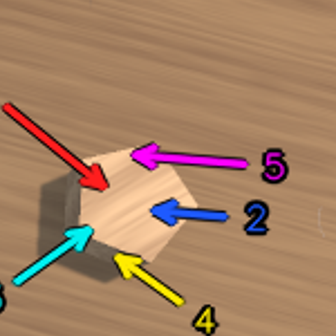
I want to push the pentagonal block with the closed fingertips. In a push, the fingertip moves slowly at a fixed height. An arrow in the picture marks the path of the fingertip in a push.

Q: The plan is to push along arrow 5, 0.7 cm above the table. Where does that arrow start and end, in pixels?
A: From (244, 164) to (135, 155)

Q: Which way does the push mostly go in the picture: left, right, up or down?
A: left

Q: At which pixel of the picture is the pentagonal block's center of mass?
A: (123, 206)

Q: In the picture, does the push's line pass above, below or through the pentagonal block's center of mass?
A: Above it

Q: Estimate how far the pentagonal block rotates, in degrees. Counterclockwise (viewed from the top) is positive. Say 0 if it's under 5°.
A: 24
